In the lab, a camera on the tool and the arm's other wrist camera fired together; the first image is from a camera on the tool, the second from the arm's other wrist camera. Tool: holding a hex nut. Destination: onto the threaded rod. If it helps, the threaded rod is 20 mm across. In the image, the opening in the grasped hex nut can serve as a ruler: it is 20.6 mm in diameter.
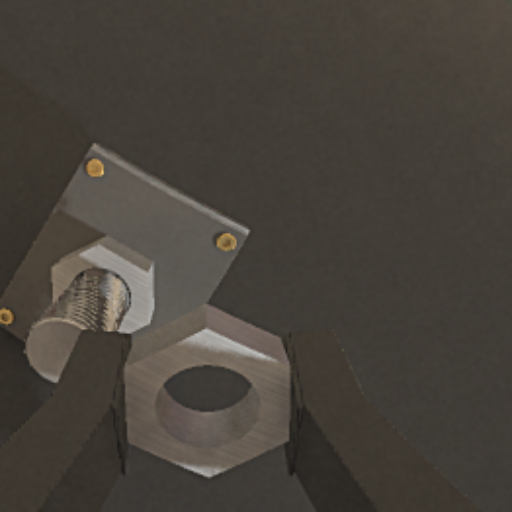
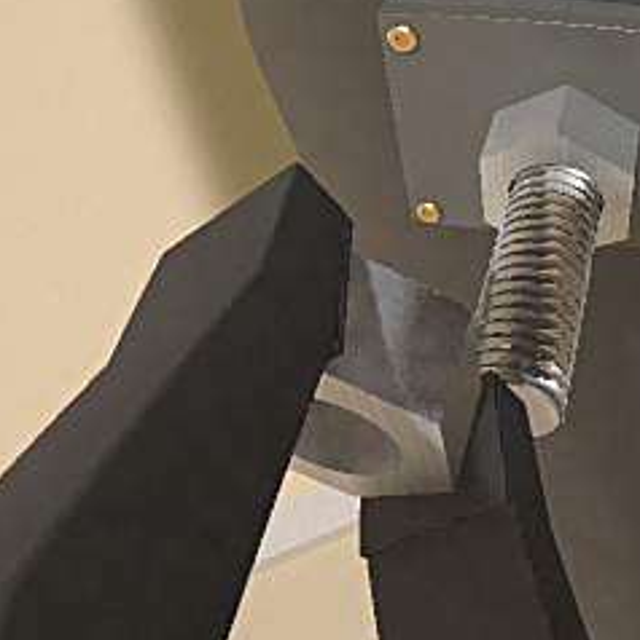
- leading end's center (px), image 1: [207, 375]
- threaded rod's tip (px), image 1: [61, 353]
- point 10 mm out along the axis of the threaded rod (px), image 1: [51, 368]
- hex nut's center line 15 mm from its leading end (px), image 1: [207, 403]
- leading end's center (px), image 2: [365, 332]
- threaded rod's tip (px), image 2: [506, 411]
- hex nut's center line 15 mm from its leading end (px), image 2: [330, 424]
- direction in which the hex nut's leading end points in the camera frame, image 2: [0.23, -0.75, 0.63]
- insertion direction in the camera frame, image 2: [0.22, -0.75, 0.62]
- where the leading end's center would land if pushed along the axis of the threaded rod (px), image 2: [383, 286]
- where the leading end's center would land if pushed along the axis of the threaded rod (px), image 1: [207, 361]
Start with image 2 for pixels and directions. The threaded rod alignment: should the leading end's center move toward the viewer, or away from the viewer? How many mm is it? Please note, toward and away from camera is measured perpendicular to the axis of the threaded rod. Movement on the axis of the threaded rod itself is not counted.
away, 25.2 mm
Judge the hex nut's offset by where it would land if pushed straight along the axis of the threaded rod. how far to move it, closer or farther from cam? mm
farther, 25.2 mm
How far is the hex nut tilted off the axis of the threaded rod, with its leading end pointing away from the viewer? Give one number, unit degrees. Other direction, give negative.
0.1
